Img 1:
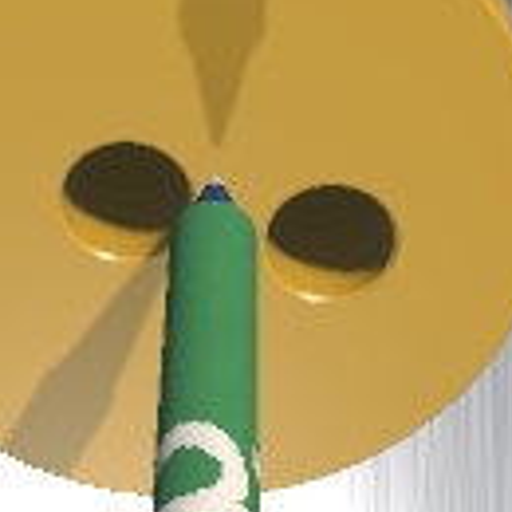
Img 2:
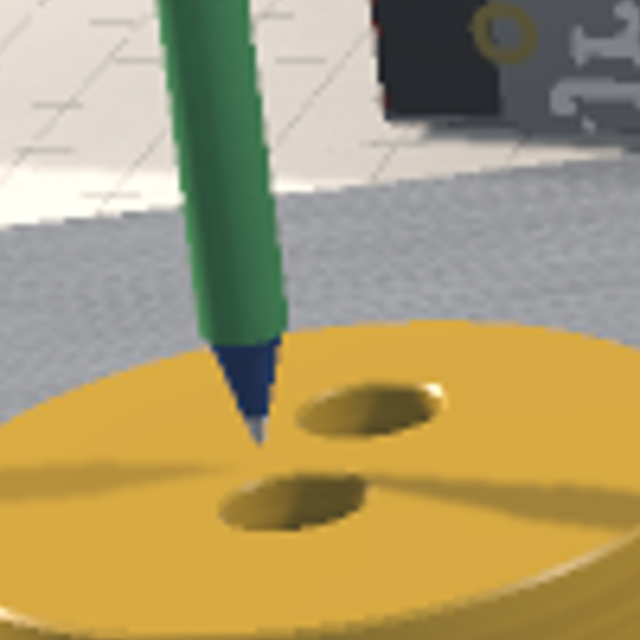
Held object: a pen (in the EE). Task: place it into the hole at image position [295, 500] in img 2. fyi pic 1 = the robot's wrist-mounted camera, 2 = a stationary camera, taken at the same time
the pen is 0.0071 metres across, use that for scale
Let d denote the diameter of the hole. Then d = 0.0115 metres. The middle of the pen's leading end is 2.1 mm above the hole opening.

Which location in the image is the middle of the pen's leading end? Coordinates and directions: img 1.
[215, 179]

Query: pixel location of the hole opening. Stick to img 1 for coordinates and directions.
[126, 202]

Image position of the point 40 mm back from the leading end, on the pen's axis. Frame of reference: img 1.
[206, 462]

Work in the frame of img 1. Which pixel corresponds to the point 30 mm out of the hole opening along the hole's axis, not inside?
[119, 400]

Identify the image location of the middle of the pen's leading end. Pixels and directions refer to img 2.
[259, 442]

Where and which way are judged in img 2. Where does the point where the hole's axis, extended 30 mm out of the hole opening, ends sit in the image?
[251, 146]

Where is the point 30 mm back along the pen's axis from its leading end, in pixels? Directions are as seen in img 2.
[214, 96]

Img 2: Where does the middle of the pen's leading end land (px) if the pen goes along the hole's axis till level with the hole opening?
[262, 466]

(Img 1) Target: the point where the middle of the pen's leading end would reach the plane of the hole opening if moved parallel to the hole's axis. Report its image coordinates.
[214, 168]

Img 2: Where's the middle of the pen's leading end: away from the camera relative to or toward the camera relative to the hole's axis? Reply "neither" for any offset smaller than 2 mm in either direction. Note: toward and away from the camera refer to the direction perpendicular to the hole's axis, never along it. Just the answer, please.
Away

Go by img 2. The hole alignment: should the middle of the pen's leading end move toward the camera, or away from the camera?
Toward

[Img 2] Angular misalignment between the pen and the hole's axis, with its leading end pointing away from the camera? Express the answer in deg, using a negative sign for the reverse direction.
2
